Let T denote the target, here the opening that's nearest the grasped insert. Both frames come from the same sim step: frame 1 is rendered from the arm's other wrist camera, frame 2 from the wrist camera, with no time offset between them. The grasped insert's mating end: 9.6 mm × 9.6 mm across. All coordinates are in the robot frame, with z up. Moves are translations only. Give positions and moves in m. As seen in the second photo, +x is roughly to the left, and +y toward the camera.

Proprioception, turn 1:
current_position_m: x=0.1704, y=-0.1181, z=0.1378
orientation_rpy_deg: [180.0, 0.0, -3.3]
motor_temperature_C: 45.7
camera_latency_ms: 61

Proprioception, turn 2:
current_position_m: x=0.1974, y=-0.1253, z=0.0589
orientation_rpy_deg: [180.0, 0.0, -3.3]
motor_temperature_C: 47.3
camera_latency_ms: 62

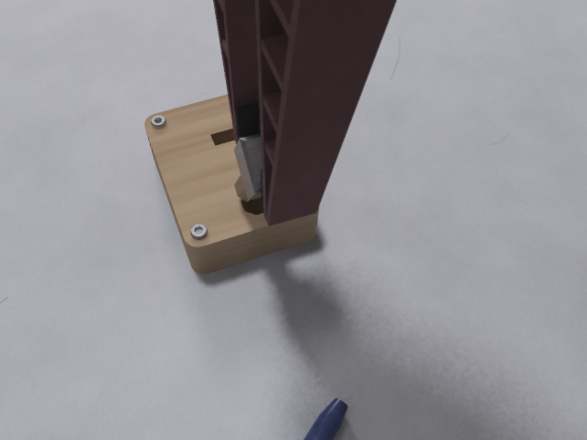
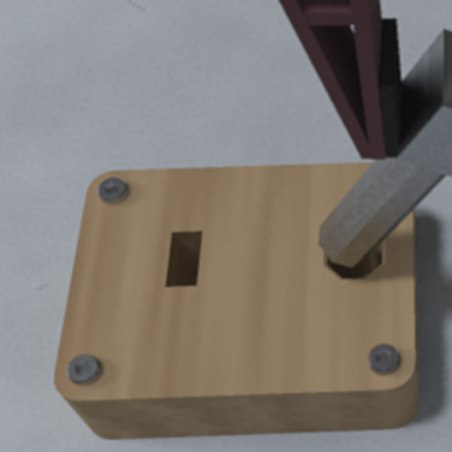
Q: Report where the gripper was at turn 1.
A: x=0.1704, y=-0.1181, z=0.1378
